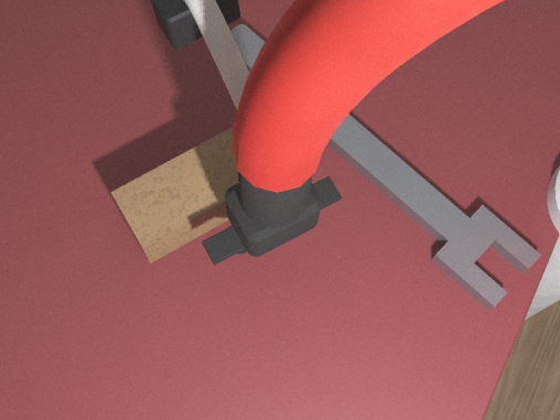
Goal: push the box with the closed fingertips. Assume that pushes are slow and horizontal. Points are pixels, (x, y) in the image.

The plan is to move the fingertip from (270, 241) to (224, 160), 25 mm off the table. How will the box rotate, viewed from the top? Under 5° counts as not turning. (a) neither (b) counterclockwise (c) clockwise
b
